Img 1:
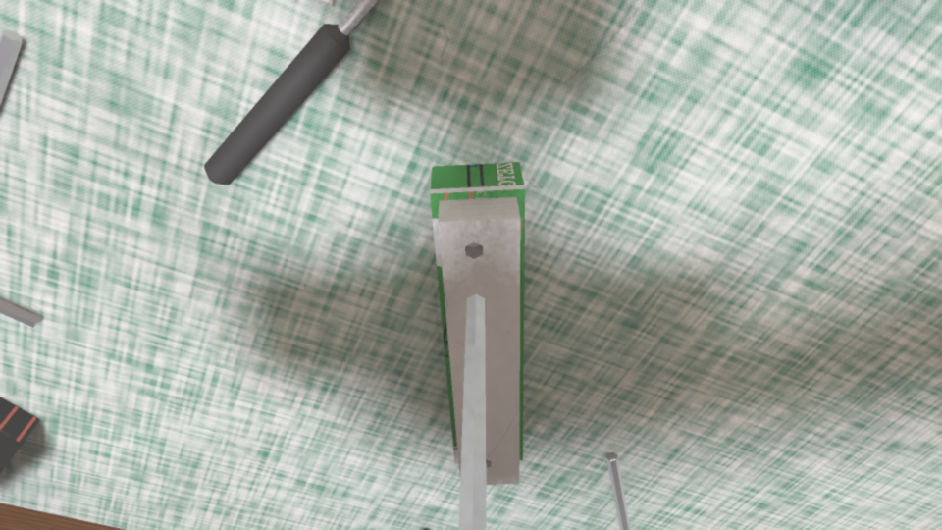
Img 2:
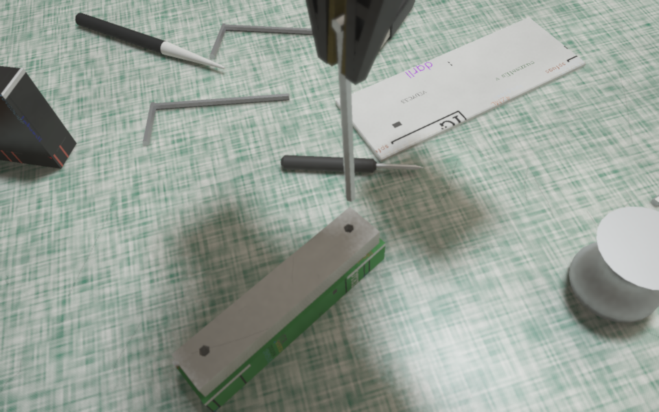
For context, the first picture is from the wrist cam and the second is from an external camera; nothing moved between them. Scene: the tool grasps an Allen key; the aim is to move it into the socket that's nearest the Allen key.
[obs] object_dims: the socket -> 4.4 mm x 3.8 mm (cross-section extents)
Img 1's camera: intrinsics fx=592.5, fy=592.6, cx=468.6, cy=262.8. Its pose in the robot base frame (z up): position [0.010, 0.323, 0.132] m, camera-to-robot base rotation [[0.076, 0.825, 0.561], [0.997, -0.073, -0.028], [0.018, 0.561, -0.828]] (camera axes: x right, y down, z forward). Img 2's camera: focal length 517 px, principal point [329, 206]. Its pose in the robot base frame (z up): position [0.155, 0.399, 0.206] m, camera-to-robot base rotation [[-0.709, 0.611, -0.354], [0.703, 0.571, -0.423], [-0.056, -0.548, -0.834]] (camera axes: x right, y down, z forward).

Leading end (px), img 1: [475, 301]
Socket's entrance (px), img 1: [474, 251]
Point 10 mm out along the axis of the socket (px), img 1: [475, 277]
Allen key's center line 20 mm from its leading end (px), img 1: [474, 376]
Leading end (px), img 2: [350, 198]
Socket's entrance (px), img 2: [348, 228]
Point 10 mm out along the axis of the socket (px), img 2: [348, 215]
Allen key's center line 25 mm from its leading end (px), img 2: [348, 154]
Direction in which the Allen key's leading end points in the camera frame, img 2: [0.06, 0.58, 0.81]
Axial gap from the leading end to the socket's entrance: 20 mm
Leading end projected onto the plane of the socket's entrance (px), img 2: [351, 225]
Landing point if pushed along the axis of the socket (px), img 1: [473, 244]
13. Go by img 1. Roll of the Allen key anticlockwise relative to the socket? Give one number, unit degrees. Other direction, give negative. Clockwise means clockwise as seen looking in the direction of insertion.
-3
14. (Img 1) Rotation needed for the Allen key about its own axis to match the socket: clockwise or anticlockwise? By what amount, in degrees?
3° anticlockwise
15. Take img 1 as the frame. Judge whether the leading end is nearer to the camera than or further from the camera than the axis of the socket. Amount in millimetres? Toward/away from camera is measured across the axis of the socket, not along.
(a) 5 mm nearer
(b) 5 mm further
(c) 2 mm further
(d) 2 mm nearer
d
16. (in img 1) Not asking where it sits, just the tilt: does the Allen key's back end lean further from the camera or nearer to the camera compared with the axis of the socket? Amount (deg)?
1° nearer
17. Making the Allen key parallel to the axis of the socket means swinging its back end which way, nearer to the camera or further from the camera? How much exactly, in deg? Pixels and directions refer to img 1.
1° further
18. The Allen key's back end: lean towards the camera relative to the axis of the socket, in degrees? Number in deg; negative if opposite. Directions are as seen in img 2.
-2
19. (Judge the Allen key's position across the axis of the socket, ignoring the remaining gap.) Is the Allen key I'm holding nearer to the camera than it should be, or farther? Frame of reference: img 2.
It's farther than it should be.
